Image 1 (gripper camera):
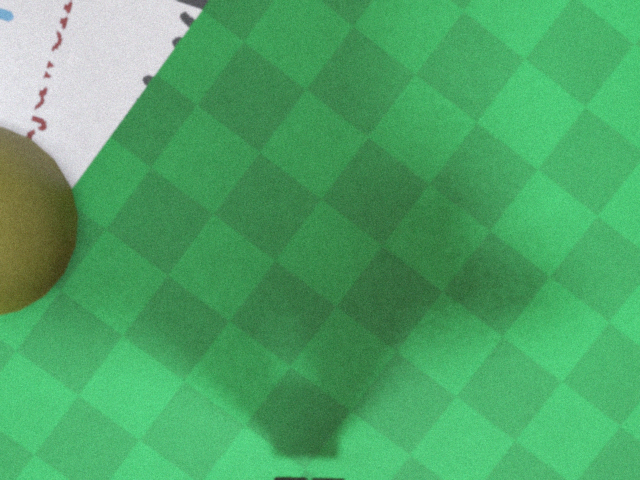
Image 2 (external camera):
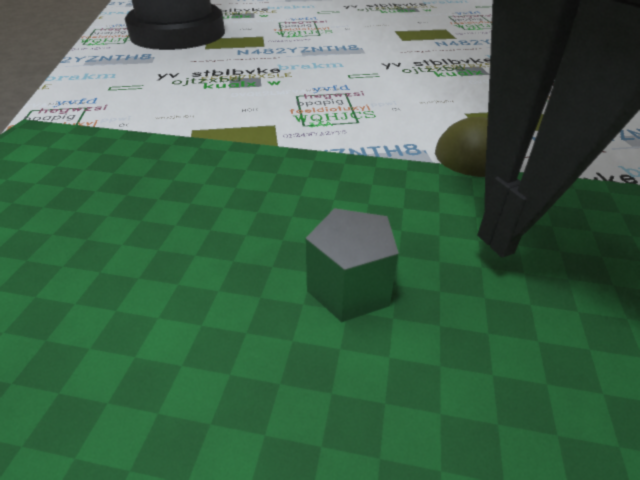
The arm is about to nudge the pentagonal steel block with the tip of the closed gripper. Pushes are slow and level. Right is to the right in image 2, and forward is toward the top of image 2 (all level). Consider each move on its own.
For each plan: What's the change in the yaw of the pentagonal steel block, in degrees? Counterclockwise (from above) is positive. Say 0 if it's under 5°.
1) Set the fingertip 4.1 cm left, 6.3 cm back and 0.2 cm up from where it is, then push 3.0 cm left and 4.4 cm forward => -51
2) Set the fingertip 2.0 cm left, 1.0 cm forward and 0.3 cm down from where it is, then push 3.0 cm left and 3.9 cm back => -25
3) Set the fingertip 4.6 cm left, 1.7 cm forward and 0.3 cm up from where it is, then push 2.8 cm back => -40
